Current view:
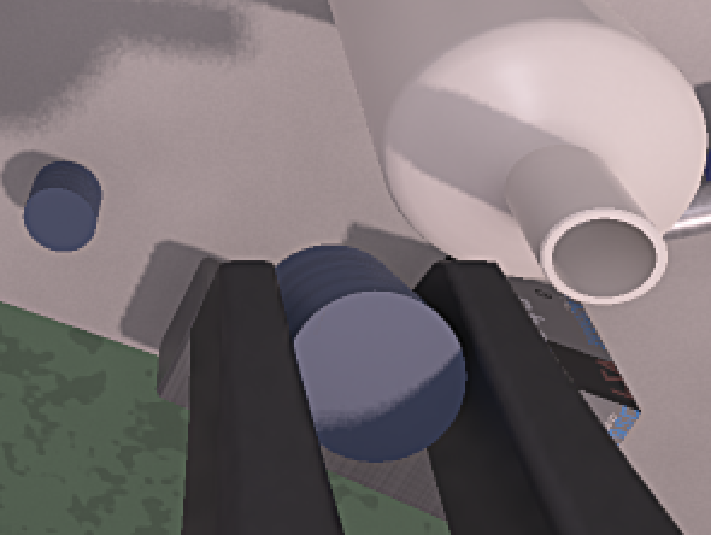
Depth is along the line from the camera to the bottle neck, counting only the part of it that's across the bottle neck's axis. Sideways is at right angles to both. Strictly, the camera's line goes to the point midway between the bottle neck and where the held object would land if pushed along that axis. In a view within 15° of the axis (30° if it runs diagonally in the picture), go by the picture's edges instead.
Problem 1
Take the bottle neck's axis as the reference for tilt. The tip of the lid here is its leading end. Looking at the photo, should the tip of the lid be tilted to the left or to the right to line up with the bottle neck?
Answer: To the right.
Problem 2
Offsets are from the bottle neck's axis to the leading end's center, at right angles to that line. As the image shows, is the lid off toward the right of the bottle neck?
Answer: No
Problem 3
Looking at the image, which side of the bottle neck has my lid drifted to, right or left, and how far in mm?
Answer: Left, 25 mm
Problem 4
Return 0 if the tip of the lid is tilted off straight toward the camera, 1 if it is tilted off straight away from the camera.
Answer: 1
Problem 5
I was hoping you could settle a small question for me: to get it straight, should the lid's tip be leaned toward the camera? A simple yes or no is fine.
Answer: Yes
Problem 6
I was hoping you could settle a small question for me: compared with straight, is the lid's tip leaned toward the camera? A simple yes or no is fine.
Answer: No
